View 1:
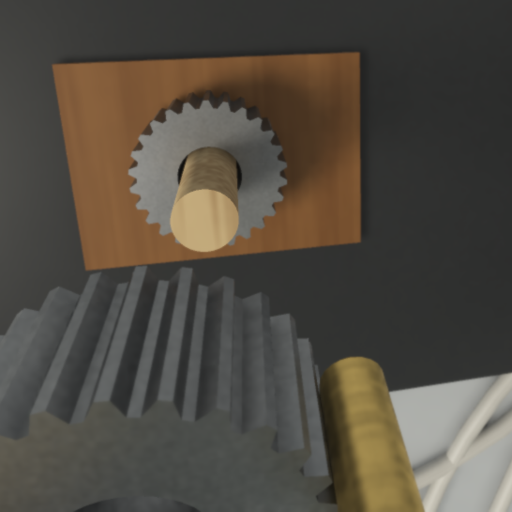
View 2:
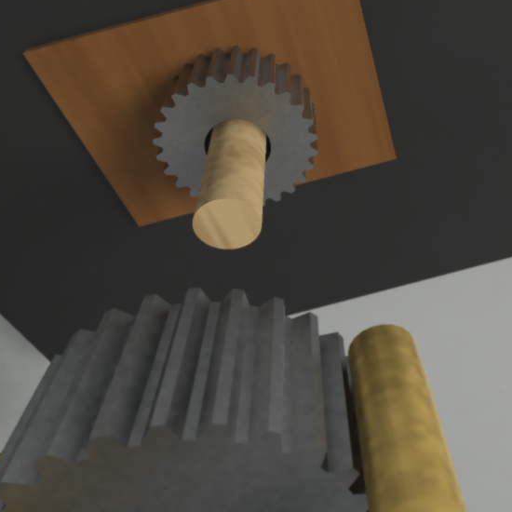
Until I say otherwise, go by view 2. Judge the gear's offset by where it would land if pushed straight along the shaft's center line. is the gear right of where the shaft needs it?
yes
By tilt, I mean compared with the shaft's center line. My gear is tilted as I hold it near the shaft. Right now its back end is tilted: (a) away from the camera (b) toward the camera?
b
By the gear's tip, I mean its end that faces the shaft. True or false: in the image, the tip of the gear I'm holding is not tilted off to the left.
True
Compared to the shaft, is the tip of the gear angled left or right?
Right.
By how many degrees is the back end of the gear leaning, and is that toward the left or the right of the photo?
2.1°, toward the left.
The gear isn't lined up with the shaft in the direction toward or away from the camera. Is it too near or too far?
Too near
